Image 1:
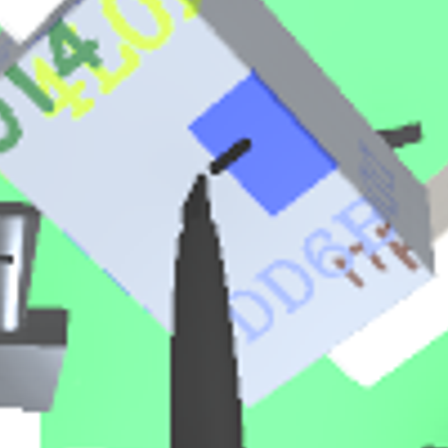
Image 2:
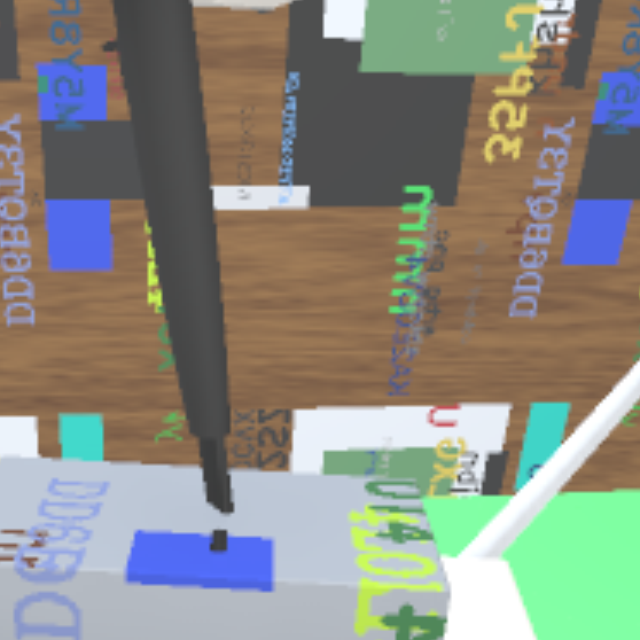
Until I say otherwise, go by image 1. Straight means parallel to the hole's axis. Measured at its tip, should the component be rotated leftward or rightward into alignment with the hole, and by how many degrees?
Rightward, 7°

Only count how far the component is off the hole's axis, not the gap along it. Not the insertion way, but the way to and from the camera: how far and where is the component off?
3.0 mm too far from the camera

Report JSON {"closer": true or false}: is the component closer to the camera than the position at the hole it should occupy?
{"closer": false}

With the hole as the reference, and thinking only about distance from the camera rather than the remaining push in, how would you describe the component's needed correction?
Closer to the camera

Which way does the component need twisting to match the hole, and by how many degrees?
Clockwise, 25°

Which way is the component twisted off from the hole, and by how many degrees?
Counterclockwise, 25°

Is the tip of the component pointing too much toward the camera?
Yes

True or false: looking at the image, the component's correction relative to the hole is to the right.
True

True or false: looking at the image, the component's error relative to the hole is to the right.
False

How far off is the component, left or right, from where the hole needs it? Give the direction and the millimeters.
2.4 mm left
